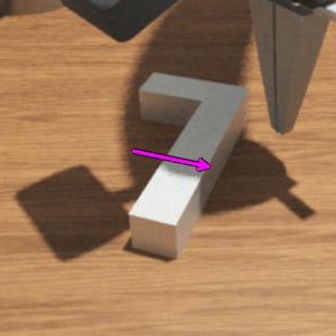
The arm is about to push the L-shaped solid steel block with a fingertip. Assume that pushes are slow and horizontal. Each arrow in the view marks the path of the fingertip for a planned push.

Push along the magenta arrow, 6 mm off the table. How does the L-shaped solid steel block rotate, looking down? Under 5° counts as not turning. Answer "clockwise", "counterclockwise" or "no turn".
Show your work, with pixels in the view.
The push goes from [133, 151] to [208, 166].
In the view, it goes mostly right.
The center of mass is at [192, 141]. Projected to the push's height, it's at [193, 148].
The push's line passes below the center of mass.
Pushing right, below the center of mass, turns it counterclockwise.
Answer: counterclockwise
